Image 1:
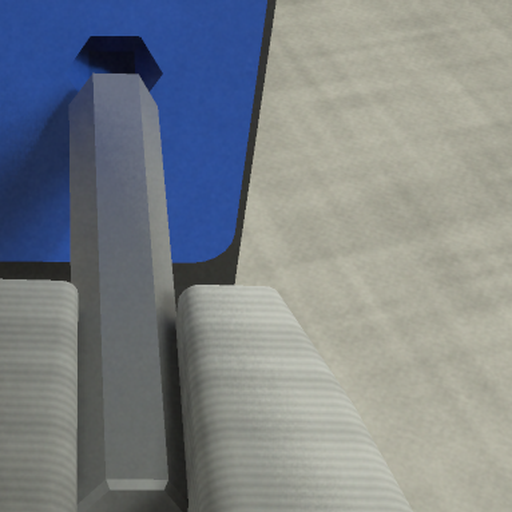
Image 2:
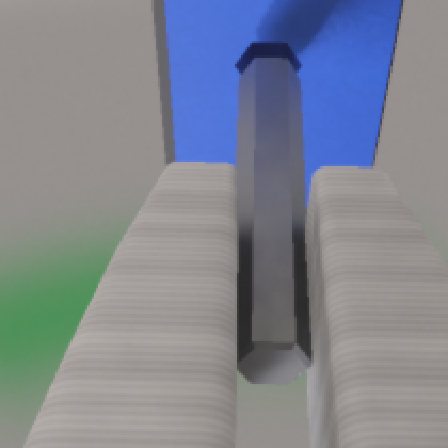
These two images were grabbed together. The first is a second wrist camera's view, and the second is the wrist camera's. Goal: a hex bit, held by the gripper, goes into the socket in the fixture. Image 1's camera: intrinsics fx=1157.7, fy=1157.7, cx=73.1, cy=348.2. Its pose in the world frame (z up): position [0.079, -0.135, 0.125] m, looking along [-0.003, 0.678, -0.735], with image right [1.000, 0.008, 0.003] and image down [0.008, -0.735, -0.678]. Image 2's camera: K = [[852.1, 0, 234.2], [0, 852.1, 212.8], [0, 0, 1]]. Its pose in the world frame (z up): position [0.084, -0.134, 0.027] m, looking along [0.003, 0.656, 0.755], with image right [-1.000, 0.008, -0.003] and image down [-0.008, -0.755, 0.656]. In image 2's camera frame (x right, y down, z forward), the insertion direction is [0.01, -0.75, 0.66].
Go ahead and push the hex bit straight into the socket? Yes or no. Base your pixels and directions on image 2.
No. Tilt the hex bit's tail end 2° away from the viewer, pivoting on its tip. Move the hex bit 0.6 mm away from the viewer. Then push it straight in.
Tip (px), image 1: (113, 102)
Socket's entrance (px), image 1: (114, 73)
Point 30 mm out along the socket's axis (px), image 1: (123, 417)
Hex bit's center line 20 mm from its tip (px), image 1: (124, 326)
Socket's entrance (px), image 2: (268, 65)
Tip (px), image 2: (269, 77)
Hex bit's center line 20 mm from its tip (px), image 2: (270, 235)
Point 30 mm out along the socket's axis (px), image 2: (275, 324)
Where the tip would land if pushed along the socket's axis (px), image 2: (269, 60)
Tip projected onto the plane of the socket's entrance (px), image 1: (112, 81)
